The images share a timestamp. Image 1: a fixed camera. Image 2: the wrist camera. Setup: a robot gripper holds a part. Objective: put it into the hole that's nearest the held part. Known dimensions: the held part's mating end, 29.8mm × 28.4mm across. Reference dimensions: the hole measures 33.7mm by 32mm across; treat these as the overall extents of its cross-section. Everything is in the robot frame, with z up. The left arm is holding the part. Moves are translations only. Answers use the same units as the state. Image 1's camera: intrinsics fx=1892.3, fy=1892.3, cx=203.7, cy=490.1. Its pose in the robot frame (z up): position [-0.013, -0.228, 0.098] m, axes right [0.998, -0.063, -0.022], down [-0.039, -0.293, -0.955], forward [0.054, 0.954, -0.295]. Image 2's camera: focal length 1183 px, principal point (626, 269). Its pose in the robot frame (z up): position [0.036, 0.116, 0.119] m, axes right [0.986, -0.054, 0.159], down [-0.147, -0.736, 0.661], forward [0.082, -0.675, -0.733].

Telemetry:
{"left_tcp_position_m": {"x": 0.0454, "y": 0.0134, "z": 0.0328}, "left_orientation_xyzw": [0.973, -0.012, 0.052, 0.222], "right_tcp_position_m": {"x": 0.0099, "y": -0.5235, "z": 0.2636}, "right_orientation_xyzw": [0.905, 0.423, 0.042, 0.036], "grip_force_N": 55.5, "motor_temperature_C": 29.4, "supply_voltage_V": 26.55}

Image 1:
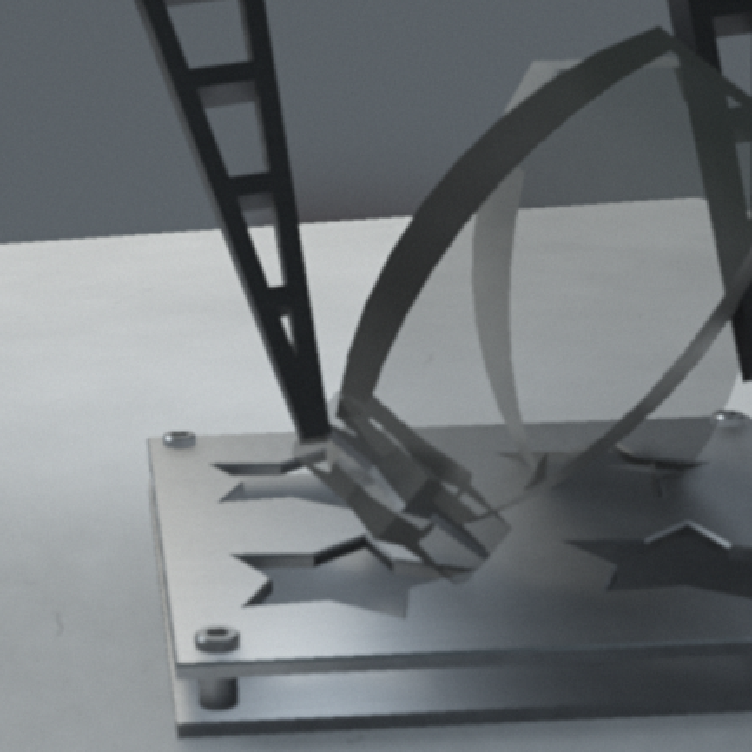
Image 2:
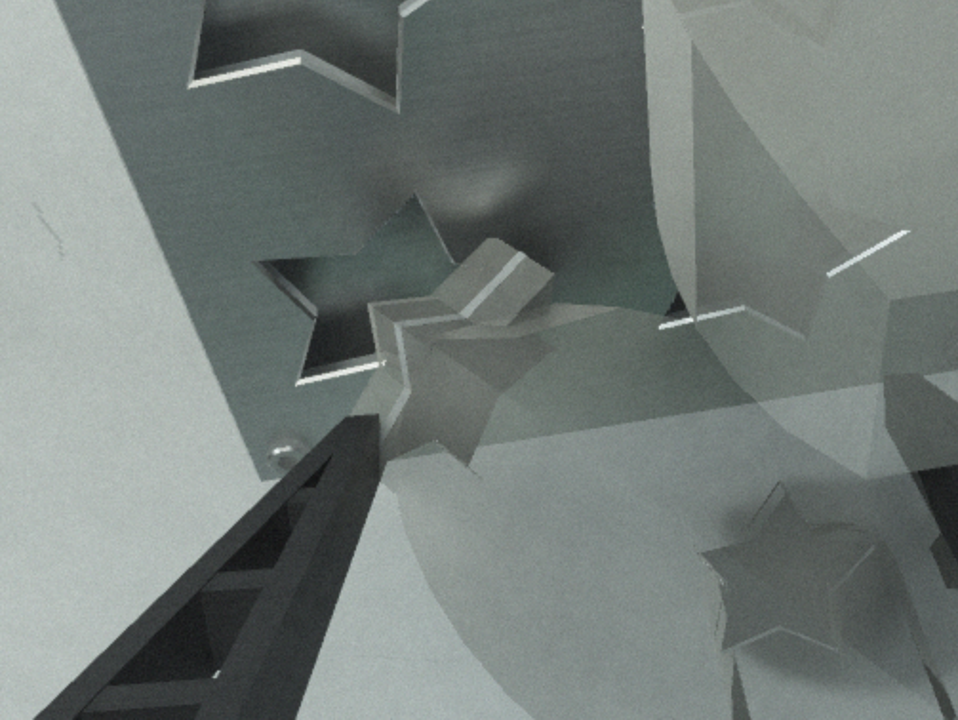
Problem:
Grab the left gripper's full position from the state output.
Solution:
{"x": 0.0454, "y": 0.0134, "z": 0.0328}
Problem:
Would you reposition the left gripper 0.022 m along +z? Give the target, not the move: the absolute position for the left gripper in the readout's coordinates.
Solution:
{"x": 0.0454, "y": 0.0134, "z": 0.0548}
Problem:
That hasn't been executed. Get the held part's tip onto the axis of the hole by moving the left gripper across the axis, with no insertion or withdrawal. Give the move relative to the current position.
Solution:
{"x": -0.0043, "y": -0.0005, "z": 0.0000}
